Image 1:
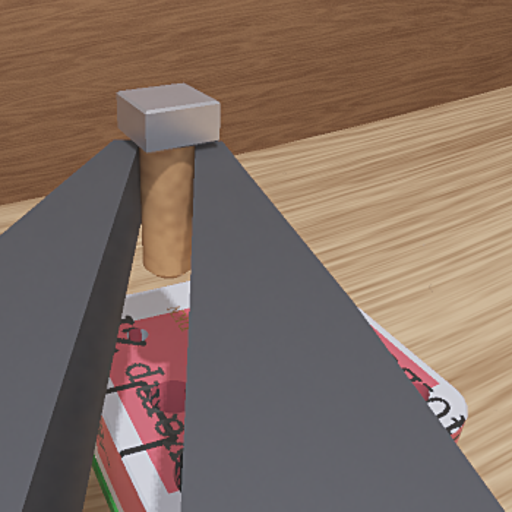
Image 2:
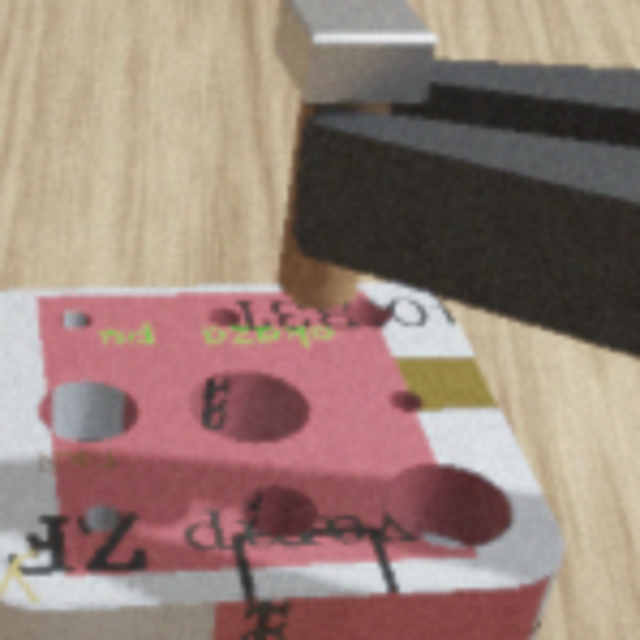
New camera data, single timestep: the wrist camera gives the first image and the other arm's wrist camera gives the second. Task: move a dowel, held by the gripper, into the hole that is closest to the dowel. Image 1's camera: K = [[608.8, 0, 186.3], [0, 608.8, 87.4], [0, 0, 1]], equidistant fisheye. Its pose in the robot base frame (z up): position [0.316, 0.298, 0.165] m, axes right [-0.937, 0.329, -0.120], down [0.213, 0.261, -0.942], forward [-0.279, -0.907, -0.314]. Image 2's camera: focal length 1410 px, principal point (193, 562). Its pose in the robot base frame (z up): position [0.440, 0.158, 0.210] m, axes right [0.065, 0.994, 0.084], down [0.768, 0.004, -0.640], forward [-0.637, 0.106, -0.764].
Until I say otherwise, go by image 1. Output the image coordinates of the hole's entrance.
(173, 396)
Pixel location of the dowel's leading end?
(168, 269)
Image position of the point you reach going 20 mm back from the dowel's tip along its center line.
(167, 183)
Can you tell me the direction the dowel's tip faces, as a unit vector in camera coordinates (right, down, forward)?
[0.00, 0.96, 0.27]
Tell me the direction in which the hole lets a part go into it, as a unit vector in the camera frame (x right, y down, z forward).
[0.00, 0.96, 0.27]
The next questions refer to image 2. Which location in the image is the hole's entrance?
(279, 511)
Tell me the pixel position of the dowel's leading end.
(316, 295)
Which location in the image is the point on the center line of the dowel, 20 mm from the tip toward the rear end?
(336, 156)
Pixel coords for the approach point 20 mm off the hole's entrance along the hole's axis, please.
(294, 404)
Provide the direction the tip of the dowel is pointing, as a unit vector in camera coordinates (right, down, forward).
[-0.07, 0.73, 0.68]
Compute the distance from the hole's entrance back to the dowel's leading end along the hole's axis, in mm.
39 mm
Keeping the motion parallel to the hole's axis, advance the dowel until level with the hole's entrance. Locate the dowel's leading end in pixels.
(284, 514)
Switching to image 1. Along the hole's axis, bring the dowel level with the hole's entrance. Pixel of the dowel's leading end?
(171, 398)
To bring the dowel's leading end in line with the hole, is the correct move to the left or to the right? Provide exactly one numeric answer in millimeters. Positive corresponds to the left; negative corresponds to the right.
-1
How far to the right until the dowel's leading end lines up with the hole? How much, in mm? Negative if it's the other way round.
1
